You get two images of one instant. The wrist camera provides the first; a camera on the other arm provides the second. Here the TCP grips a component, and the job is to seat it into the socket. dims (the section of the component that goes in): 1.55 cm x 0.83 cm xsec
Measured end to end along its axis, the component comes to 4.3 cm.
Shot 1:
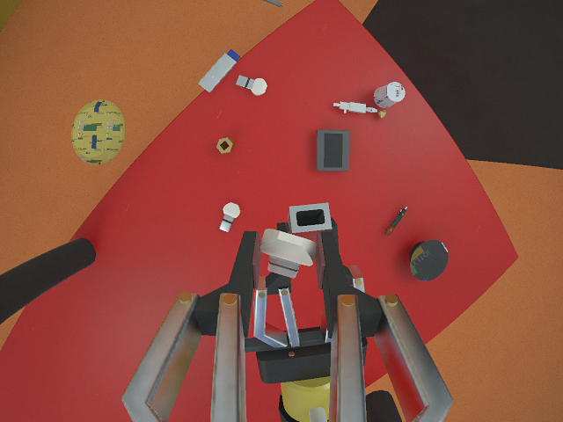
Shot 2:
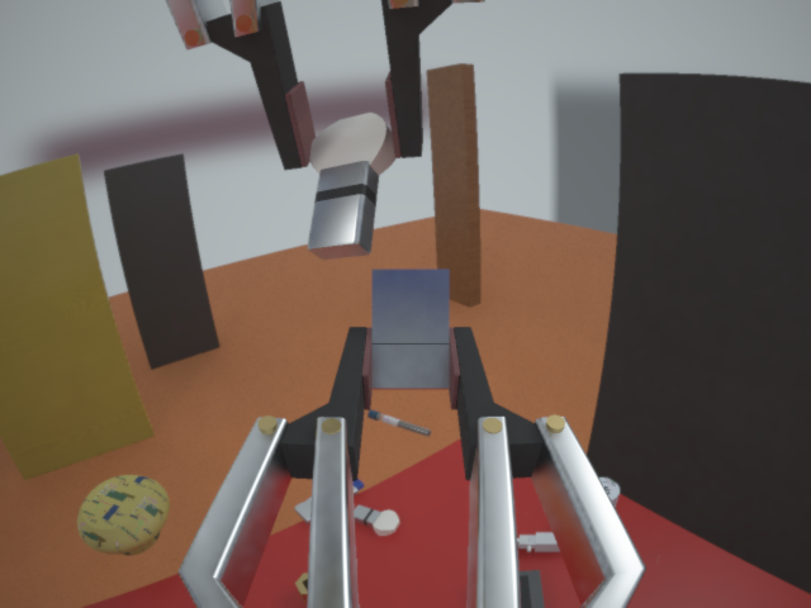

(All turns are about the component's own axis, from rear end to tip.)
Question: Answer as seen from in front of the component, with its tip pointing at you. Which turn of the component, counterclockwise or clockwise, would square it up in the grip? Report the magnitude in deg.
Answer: clockwise, 15.6°
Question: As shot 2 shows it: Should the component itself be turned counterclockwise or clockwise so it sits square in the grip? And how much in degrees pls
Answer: clockwise, 15.6°
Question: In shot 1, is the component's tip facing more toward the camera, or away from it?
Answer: away
